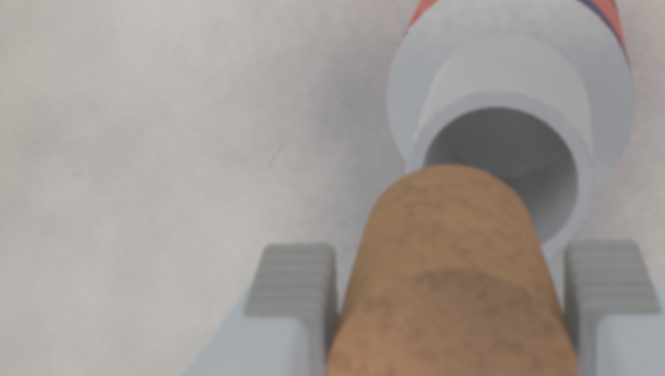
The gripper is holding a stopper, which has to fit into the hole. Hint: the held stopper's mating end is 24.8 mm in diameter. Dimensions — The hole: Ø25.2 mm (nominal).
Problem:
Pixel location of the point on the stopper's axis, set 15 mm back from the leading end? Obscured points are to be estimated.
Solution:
(450, 306)
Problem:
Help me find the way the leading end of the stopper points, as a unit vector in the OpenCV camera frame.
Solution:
[0.04, -0.19, 0.98]
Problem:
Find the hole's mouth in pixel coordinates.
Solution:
(499, 181)
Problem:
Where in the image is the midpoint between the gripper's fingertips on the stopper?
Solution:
(450, 301)
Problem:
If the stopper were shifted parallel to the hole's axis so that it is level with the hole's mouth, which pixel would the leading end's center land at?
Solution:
(469, 147)
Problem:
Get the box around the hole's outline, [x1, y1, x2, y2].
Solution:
[422, 107, 578, 254]
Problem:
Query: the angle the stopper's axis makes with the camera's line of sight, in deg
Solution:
27
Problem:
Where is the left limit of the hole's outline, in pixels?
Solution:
(422, 167)
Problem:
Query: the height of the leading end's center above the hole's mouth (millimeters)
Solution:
34.0
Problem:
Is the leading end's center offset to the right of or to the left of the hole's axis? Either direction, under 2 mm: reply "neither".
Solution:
Left
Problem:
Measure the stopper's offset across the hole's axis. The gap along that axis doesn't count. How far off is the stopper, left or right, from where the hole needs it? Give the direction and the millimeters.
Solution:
5.6 mm left
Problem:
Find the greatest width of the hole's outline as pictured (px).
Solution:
158
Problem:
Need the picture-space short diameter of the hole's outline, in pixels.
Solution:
145
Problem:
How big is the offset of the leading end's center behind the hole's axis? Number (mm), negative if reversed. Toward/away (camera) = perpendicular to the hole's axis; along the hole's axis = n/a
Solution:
-4.8
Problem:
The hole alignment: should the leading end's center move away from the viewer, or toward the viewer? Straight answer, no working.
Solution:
Away
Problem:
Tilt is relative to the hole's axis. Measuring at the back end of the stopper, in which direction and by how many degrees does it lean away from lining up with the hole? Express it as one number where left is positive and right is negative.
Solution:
-6°
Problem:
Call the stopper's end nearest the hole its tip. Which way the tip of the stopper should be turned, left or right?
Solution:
It should be turned to the right.
